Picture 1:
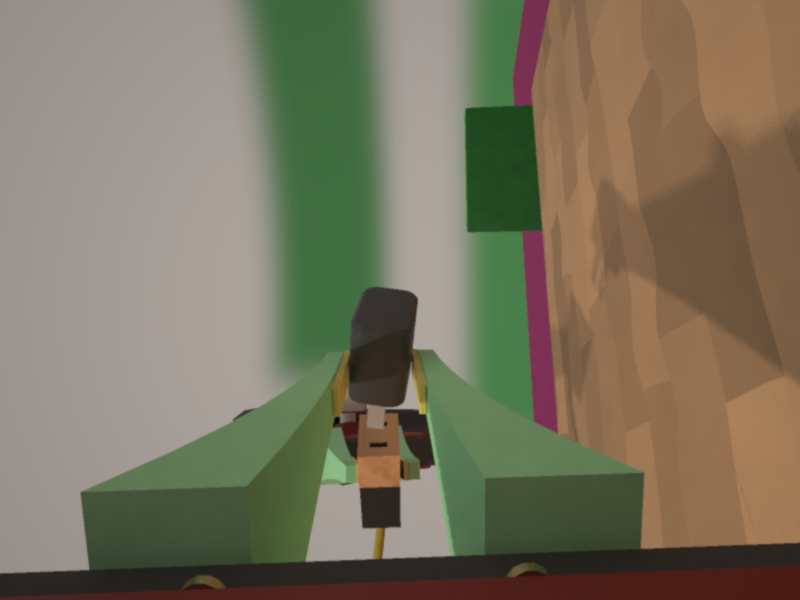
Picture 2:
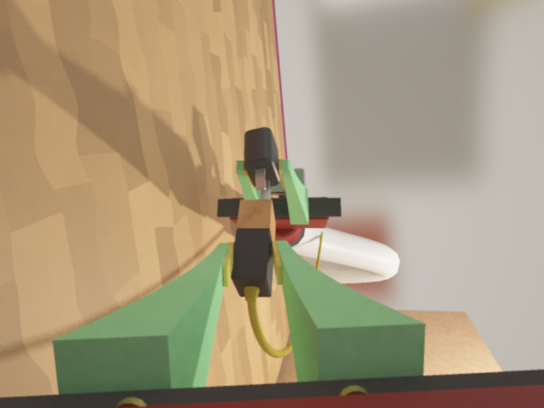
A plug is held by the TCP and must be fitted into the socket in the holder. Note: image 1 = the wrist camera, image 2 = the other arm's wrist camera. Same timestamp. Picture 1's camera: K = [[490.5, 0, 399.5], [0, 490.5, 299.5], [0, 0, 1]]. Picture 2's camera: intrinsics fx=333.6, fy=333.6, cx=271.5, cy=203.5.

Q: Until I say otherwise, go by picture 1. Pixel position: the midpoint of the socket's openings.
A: [378, 434]
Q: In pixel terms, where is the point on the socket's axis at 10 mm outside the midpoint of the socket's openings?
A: [377, 416]
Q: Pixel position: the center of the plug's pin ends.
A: [377, 416]
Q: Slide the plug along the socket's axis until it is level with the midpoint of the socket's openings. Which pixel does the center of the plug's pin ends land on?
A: [379, 457]
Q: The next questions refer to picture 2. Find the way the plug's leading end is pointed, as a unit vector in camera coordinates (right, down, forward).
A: [0.04, 0.81, -0.58]
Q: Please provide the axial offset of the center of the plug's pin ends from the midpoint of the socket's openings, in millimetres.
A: 22.4 mm
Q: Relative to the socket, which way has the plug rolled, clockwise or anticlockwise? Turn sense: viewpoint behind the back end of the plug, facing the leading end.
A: Clockwise
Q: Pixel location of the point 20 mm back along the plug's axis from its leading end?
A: [262, 172]
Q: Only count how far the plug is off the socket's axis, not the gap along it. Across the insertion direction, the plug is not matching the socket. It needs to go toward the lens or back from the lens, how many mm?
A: Toward the lens, 13.4 mm.
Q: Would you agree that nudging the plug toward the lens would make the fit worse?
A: No
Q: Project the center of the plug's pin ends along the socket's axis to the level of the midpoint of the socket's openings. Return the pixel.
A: [260, 224]
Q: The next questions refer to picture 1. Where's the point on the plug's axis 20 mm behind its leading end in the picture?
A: [381, 375]
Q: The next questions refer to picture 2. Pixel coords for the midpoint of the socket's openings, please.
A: [258, 212]
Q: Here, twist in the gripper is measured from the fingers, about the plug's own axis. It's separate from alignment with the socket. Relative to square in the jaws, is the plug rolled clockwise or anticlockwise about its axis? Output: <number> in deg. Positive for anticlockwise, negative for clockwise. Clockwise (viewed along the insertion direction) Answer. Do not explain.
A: -9
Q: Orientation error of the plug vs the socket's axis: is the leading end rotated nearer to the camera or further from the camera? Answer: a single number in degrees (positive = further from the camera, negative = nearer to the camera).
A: -1
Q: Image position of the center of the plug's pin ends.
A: [263, 195]
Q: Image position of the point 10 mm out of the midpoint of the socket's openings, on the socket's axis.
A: [260, 198]
